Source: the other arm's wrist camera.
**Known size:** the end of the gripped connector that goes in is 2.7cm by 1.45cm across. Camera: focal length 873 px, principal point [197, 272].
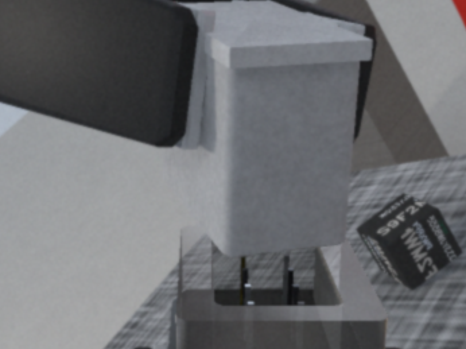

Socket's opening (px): [270, 266]
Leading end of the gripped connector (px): [246, 209]
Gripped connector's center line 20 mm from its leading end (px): [252, 42]
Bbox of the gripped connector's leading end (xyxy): [161, 170, 349, 259]
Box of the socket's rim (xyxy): [211, 234, 344, 306]
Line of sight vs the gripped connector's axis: 69.0°
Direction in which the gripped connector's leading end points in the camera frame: [-0.01, 0.91, 0.42]
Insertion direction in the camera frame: [0.00, 0.94, 0.34]
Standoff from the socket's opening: 0.8 cm
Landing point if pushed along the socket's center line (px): [245, 272]

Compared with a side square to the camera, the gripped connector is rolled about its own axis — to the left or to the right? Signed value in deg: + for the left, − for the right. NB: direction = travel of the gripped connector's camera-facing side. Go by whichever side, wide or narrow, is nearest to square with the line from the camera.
-20.4

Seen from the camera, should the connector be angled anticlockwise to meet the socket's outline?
No

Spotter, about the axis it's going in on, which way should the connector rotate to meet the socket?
Clockwise

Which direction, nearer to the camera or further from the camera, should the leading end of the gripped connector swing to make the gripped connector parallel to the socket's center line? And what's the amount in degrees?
Nearer, 5.3°

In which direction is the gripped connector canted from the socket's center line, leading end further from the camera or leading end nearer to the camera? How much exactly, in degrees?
Further, 5.3°

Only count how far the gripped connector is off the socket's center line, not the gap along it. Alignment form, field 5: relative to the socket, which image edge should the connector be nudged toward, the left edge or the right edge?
Right edge

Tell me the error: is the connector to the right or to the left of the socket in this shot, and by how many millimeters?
To the left, 3 millimeters

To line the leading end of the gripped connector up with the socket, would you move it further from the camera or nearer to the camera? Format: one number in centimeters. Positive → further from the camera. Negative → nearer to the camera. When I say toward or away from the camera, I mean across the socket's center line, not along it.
0.3

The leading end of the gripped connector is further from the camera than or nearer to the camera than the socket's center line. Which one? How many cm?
Nearer, 0.3 cm

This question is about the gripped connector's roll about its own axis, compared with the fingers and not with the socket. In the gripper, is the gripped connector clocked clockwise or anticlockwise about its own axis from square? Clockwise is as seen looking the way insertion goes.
Clockwise
